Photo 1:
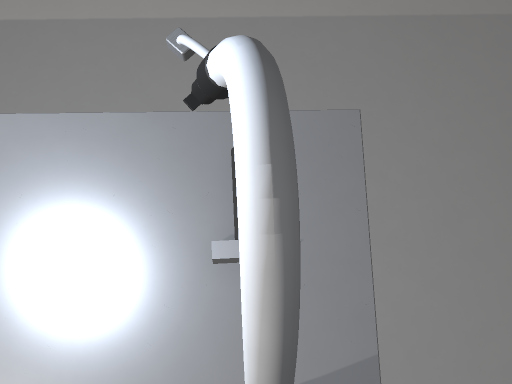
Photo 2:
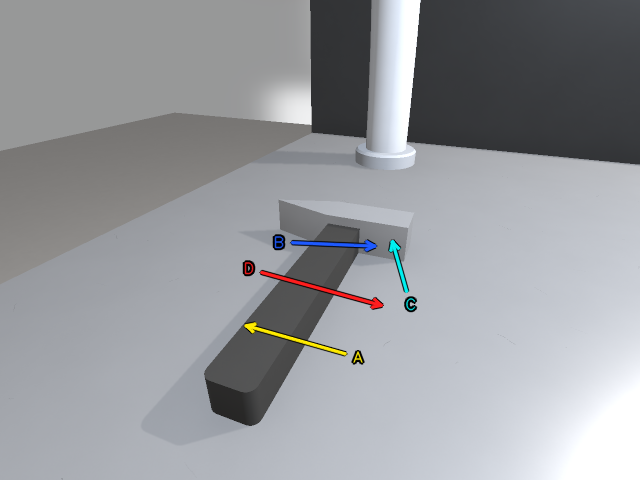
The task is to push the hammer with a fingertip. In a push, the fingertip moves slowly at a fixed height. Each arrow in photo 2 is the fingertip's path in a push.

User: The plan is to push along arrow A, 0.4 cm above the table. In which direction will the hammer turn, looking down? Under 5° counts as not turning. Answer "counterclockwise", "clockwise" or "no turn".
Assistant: clockwise
